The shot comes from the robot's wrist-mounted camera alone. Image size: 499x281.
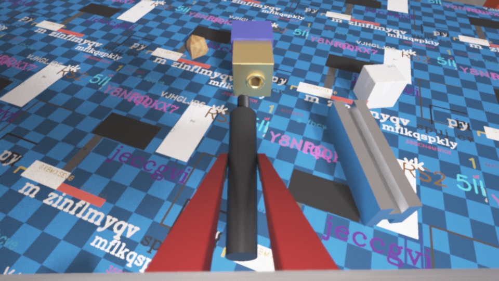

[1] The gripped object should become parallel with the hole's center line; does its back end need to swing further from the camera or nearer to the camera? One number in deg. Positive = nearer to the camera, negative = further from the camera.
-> -0.3
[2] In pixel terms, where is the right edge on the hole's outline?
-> (261, 82)
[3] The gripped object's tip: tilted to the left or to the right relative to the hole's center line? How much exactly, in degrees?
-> Right, 0.5 degrees
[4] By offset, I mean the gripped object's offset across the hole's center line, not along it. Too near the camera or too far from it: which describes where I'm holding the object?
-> Too near the camera.
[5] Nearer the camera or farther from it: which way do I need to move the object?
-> Farther from it.
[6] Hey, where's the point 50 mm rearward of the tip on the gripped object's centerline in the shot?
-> (242, 146)
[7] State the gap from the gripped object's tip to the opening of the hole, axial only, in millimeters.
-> 25.8 mm
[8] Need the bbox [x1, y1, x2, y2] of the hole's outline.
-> [249, 77, 261, 87]
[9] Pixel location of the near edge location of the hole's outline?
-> (255, 77)
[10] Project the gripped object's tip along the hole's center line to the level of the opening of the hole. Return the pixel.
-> (243, 78)
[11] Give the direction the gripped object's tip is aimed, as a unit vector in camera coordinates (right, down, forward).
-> [-0.01, -0.78, 0.63]
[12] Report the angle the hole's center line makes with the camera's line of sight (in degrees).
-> 38.6 degrees
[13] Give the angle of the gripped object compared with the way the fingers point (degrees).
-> 36.2 degrees
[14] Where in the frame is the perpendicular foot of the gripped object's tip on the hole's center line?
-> (256, 102)
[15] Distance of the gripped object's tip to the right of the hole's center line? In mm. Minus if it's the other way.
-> -11.0
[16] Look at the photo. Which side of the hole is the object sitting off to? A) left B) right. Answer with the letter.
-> A
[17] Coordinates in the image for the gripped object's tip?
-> (243, 98)
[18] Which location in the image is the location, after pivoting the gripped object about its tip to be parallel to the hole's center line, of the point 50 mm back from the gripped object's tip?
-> (243, 146)
